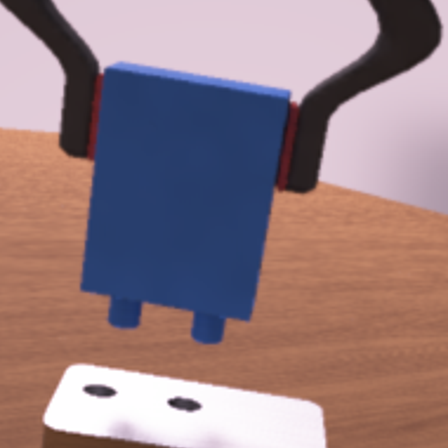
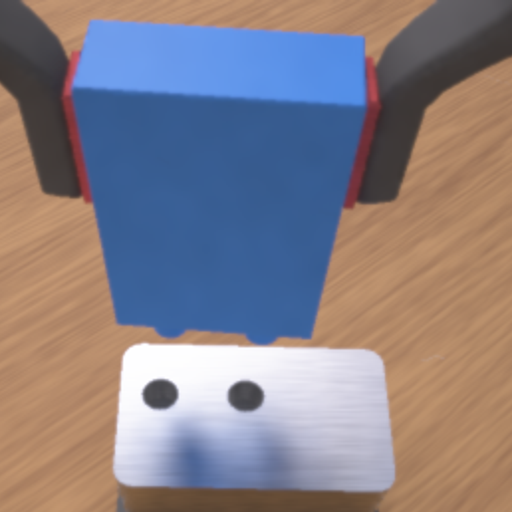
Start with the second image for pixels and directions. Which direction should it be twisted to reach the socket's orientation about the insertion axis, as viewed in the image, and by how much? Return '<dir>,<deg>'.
counterclockwise,4
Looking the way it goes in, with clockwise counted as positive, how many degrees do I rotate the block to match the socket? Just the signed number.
-4
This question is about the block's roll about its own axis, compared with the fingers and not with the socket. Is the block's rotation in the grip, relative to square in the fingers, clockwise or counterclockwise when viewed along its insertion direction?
Clockwise
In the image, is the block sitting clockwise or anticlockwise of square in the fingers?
clockwise
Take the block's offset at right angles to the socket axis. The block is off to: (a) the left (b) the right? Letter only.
b
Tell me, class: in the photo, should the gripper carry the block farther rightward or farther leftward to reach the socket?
It should carry it farther leftward.
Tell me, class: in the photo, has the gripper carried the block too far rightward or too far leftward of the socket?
It has carried it too far rightward.
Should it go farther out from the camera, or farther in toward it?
Farther in toward the camera, 9 mm.
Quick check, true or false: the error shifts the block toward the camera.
False
